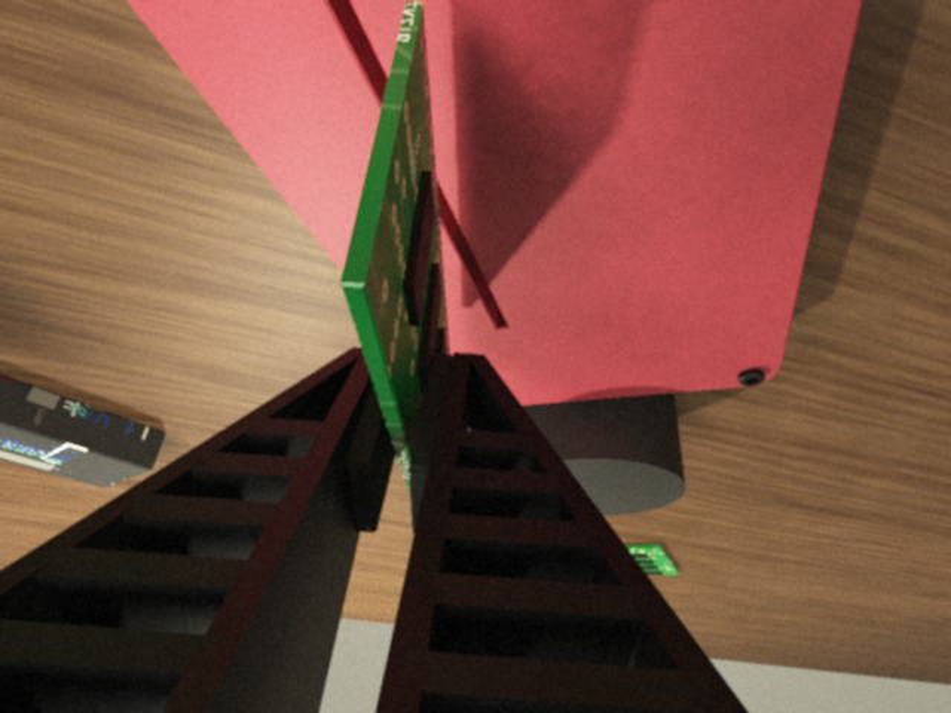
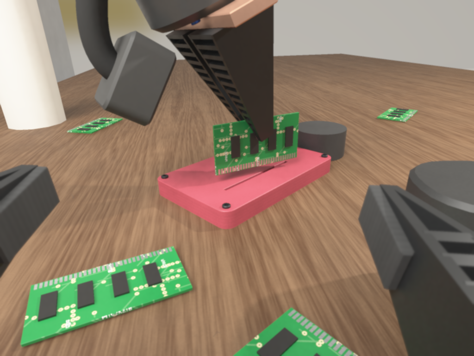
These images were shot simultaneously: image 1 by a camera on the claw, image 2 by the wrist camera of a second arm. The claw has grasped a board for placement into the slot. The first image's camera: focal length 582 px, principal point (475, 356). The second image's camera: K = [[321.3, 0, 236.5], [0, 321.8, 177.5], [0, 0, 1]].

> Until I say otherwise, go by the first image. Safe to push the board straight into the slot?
Not yet. Twist the board 18.1° counterclockwise, as seen from its tail end. Then slide it straight in.
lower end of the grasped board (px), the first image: (436, 239)
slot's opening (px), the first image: (441, 206)
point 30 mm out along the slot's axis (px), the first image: (416, 389)
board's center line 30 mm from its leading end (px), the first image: (409, 439)
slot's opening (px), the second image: (258, 174)
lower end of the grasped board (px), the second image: (258, 165)
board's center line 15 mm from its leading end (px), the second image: (258, 144)
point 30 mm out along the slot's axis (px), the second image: (258, 132)
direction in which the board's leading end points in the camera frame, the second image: [0.02, 0.91, 0.41]
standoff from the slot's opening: 0.6 cm
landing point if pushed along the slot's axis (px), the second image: (258, 174)
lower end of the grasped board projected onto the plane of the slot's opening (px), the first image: (440, 206)
